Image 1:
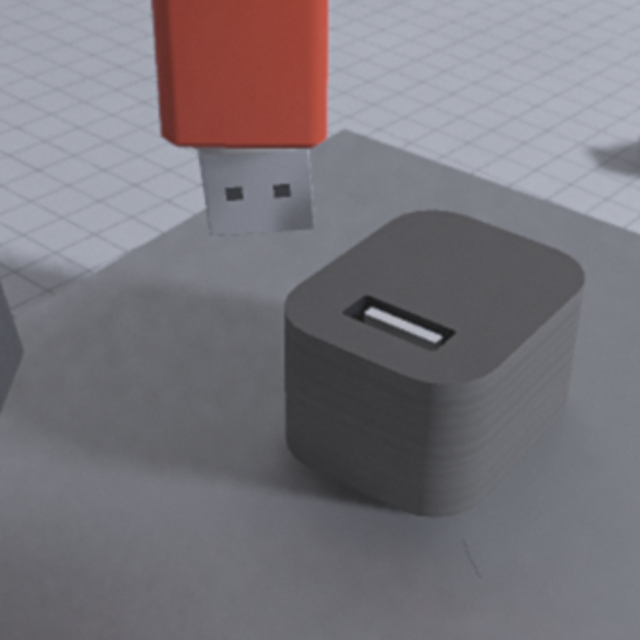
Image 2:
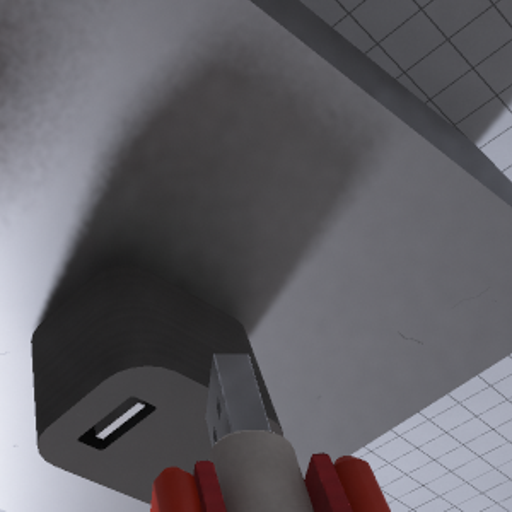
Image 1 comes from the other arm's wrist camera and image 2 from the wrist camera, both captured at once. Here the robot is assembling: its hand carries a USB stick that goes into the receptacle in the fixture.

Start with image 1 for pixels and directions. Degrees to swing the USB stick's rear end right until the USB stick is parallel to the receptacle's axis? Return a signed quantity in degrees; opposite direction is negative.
4
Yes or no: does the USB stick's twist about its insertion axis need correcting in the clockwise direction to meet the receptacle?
Yes
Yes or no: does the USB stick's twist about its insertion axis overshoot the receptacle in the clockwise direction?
No
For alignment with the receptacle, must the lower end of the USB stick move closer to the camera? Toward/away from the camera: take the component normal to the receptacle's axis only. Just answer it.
Yes
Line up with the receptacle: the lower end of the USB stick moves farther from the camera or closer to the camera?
Closer
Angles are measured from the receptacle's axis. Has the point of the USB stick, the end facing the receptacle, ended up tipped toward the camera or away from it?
Away from it
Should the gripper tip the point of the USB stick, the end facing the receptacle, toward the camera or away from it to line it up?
Toward the camera
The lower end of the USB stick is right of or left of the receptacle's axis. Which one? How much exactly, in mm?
16 mm left
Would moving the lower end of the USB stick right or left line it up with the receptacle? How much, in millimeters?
16 mm right
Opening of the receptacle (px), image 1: [399, 322]
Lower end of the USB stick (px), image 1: [262, 222]
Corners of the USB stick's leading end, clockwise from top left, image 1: [210, 215], [313, 208], [315, 230], [210, 237]
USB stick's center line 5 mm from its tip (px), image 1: [258, 186]
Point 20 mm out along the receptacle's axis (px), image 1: [407, 163]
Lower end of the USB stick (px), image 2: [226, 385]
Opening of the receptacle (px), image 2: [116, 424]
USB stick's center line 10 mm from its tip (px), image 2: [243, 454]
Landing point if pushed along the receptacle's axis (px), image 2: [215, 351]
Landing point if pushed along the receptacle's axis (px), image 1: [263, 262]
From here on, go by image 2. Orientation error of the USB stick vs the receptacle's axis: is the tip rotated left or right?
Right
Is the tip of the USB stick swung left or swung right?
It's swung right.
